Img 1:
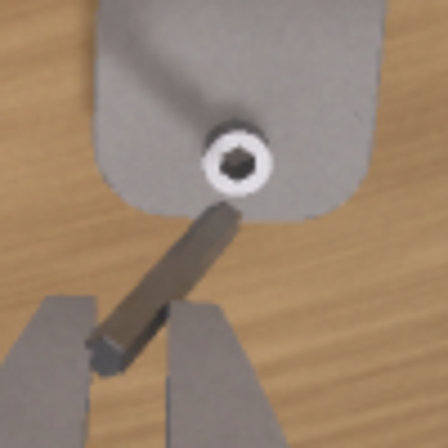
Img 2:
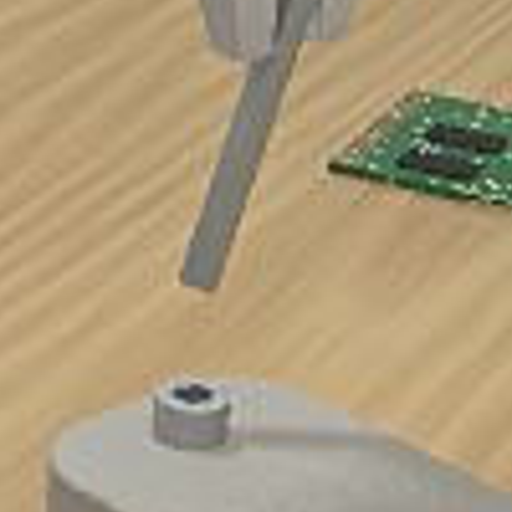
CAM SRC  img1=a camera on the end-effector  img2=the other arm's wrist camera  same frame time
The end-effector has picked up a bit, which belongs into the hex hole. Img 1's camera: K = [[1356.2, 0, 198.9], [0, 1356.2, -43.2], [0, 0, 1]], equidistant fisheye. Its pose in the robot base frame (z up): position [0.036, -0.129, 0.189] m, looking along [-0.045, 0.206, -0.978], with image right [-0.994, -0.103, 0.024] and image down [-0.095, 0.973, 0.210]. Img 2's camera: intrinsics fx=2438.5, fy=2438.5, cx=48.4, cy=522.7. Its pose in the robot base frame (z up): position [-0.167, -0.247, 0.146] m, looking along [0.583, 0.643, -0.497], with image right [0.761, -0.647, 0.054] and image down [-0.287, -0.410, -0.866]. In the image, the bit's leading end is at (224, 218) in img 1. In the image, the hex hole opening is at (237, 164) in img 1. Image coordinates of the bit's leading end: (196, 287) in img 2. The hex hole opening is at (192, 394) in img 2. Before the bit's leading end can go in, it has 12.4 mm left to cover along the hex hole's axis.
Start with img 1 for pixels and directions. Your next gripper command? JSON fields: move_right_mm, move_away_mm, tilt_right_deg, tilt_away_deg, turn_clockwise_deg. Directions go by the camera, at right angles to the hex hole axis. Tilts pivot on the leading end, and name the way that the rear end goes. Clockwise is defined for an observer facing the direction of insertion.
{"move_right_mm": 2.6, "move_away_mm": -2.4, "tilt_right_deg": 19, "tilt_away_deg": 4, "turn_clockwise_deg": 0}

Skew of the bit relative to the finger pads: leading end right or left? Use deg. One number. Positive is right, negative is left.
19.4

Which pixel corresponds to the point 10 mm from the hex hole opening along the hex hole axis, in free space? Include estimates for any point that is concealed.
(241, 191)

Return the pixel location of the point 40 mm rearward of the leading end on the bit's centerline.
(109, 351)

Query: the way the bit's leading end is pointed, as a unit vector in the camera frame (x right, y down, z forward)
[0.31, -0.17, 0.94]

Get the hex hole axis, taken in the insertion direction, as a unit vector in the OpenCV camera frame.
[-0.02, -0.21, 0.98]

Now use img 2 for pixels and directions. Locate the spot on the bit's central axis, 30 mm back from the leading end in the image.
(280, 41)

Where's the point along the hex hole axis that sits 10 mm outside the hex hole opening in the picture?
(199, 318)

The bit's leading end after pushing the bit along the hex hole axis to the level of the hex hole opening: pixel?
(188, 380)

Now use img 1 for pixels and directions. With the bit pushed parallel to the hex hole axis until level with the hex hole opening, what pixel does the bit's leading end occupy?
(220, 182)
